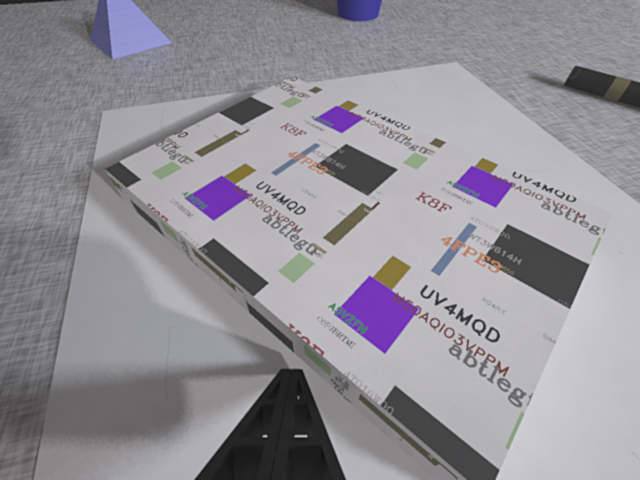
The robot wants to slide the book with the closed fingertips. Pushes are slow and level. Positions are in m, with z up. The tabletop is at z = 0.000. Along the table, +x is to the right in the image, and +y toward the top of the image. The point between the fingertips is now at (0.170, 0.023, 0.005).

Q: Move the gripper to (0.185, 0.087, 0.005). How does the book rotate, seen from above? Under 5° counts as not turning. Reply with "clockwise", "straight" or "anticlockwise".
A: straight
